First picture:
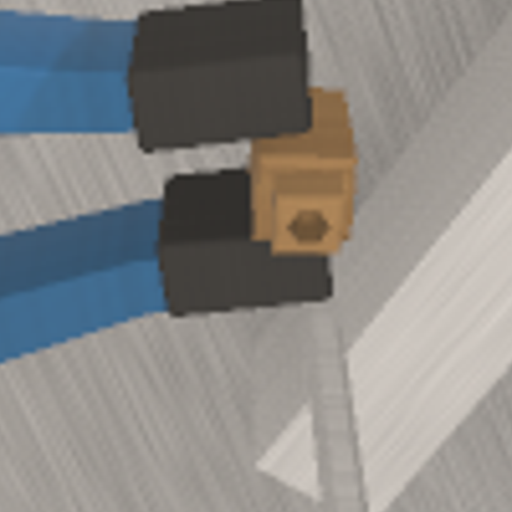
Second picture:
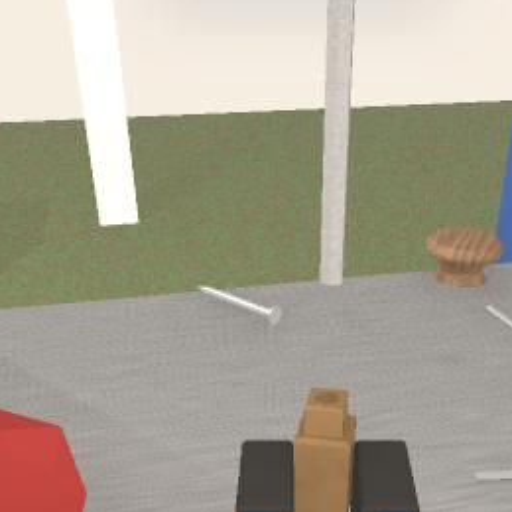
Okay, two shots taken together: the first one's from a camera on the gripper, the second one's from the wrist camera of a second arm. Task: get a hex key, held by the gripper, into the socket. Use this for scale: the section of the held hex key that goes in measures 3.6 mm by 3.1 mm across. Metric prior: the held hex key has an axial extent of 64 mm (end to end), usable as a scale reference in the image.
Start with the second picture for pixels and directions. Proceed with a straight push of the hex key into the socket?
Yes. It's lined up and straight, so push it straight in.
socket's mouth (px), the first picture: [308, 227]
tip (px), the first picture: [322, 330]
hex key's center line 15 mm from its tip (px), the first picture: [333, 423]
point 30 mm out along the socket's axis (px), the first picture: [329, 392]
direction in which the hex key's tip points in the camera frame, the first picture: [0.01, -0.55, 0.83]
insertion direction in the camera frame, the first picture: [0.01, -0.55, 0.83]
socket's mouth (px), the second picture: [327, 397]
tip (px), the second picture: [331, 282]
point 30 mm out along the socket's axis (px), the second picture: [333, 212]
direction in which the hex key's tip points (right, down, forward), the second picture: [-0.01, 0.85, 0.53]
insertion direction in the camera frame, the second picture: [-0.01, 0.85, 0.53]
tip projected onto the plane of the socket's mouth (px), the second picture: [327, 397]
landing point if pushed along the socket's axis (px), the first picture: [308, 227]
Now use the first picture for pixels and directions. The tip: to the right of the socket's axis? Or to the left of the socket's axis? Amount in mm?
0.0 mm
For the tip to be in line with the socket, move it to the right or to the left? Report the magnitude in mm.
0.0 mm
